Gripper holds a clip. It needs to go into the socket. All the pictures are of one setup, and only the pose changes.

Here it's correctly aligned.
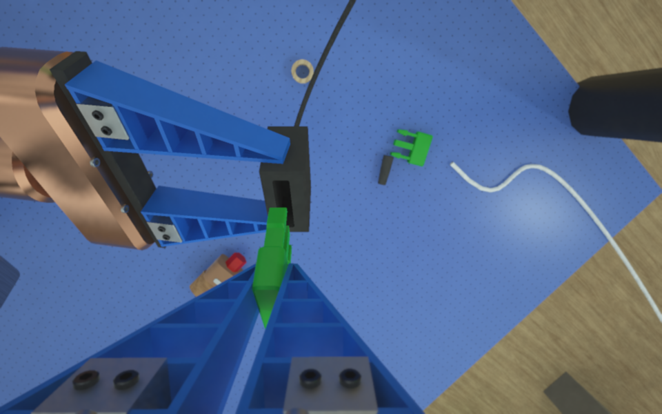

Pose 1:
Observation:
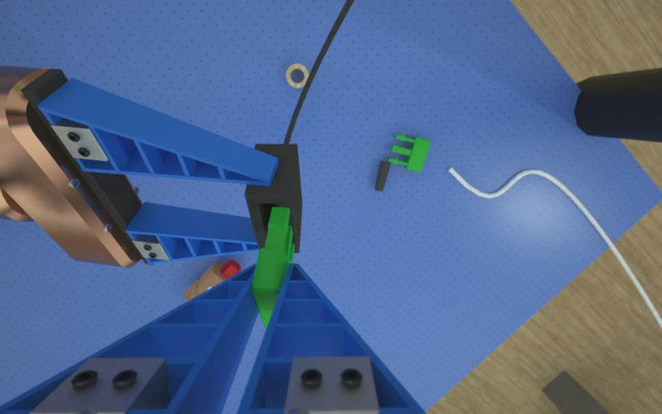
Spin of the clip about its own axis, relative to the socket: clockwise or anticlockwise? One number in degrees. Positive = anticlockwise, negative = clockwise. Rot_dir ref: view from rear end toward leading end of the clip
0

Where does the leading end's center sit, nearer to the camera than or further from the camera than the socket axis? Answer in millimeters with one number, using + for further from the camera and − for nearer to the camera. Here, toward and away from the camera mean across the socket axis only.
-3.6

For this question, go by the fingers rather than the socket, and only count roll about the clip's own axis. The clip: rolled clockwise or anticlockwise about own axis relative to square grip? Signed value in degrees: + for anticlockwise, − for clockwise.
0
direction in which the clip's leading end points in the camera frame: [0.03, -0.76, 0.65]

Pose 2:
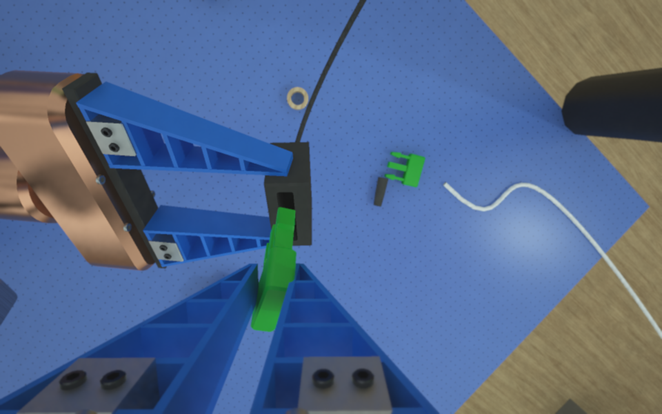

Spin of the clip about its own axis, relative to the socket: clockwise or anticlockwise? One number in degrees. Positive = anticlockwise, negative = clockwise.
-18

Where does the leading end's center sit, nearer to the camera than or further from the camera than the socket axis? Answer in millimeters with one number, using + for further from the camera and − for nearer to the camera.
-4.8

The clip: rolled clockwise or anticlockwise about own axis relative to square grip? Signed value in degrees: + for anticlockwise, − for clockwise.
-18
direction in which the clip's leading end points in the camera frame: [-0.01, -0.74, 0.67]

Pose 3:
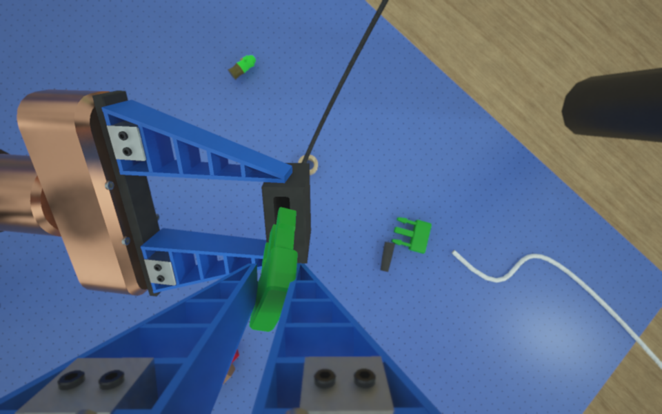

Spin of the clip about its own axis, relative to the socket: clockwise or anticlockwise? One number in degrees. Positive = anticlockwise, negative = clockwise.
-20

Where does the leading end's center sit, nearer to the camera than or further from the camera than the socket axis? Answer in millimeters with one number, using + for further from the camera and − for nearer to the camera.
-5.5

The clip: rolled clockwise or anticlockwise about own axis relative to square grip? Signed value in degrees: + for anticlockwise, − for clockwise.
-20
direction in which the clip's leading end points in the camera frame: [-0.01, -0.74, 0.67]

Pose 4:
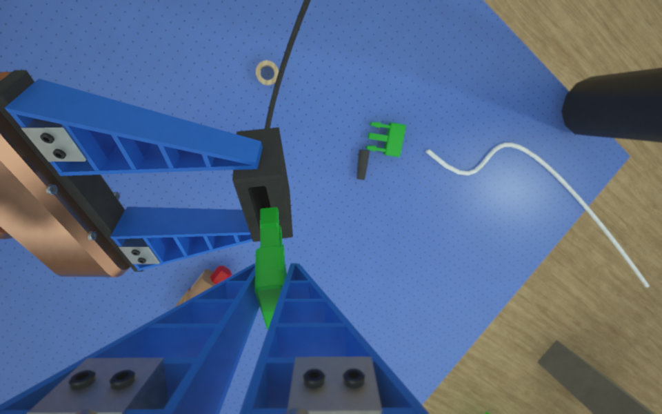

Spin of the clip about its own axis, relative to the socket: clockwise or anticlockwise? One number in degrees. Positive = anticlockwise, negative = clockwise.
-2

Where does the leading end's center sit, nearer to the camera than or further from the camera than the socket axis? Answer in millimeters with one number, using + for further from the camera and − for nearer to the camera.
3.9

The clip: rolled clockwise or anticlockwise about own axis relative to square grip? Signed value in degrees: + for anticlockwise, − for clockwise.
0
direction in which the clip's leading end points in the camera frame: [-0.13, -0.73, 0.67]

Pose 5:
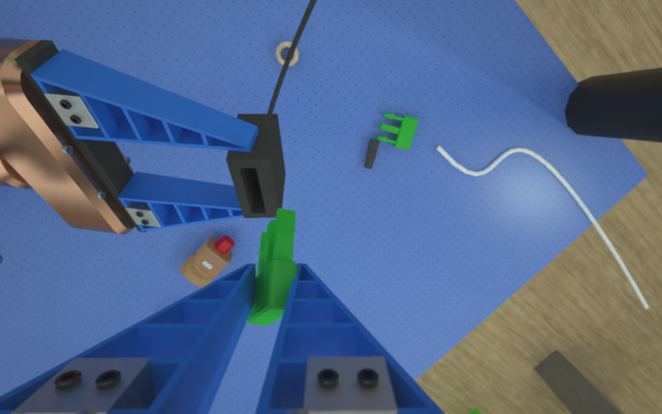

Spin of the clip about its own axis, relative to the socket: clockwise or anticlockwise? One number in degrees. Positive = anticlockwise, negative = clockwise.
-23

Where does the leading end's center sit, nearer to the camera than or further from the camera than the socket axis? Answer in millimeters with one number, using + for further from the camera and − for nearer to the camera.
-10.1

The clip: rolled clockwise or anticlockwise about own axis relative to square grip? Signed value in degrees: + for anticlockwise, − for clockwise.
-23
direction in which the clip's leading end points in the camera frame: [0.01, -0.89, 0.46]

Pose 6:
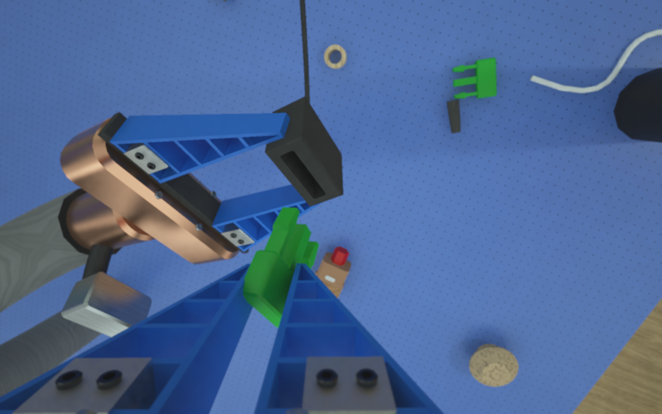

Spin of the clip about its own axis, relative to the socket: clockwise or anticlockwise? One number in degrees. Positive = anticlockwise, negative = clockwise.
-12

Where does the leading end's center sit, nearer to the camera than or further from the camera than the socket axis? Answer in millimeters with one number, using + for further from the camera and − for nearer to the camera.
2.1

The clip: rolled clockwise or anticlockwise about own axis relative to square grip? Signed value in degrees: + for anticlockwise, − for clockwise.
17
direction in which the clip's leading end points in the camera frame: [0.27, -0.80, 0.53]

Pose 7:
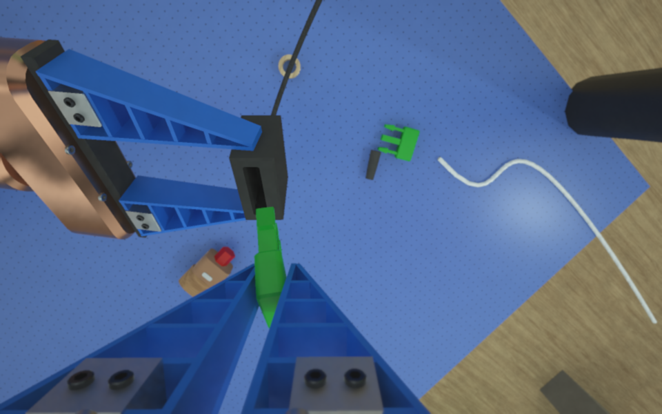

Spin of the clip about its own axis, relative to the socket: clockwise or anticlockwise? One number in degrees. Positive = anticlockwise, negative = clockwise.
0

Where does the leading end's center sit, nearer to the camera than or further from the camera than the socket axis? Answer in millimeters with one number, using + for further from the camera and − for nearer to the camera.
-2.8

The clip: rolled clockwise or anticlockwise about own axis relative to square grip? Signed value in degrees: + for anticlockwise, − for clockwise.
-1
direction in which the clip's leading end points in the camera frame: [-0.17, -0.80, 0.58]
